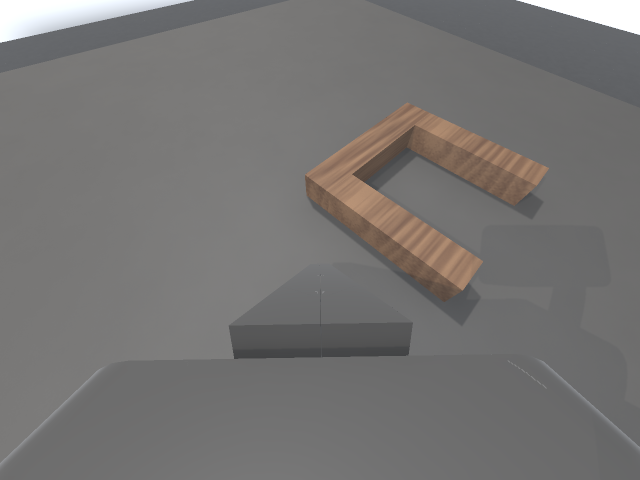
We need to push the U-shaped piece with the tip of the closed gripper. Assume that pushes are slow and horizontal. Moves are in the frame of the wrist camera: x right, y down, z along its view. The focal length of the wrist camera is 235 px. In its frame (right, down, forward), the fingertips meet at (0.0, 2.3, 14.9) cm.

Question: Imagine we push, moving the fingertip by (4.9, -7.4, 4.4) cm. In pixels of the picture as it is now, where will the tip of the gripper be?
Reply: (379, 177)

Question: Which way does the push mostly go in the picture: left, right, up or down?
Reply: up

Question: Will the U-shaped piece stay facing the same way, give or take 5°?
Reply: No.

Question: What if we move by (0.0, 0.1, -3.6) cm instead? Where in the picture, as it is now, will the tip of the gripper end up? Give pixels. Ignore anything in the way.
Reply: (320, 290)
